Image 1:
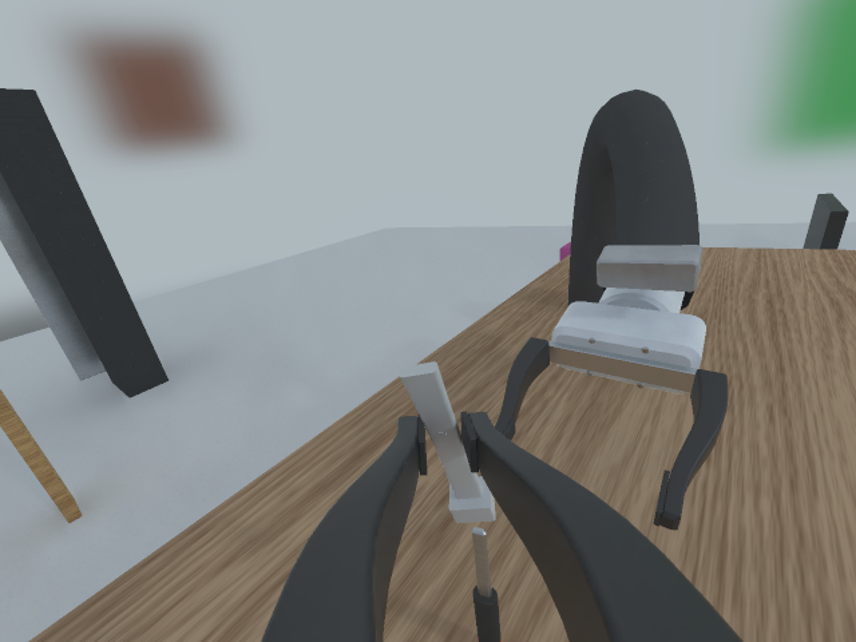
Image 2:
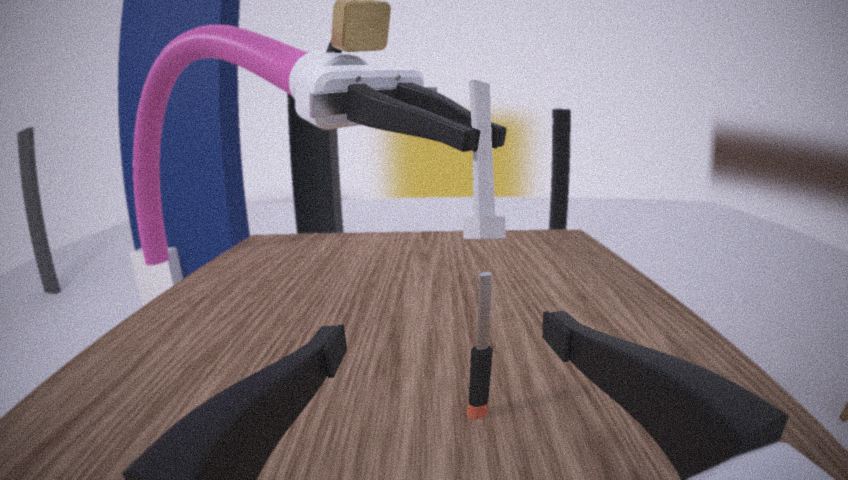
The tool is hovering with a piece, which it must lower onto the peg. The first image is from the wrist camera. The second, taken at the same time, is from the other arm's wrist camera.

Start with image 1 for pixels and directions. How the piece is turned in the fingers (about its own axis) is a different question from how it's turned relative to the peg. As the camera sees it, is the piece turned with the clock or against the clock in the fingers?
with
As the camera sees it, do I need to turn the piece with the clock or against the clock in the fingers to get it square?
against
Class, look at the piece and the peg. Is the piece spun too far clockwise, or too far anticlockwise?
anticlockwise
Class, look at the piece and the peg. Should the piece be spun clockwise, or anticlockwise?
clockwise
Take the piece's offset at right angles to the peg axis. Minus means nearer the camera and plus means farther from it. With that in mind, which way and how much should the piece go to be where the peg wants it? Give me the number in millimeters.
+2 mm
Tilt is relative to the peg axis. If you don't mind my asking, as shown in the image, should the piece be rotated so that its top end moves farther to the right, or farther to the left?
Its top end should move 9° farther to the right.
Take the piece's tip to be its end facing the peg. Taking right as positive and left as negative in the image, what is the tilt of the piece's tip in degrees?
9°
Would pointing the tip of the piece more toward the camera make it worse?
No
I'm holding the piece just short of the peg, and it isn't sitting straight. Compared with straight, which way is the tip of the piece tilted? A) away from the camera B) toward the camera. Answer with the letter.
A
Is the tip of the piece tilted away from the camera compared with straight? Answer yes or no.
yes
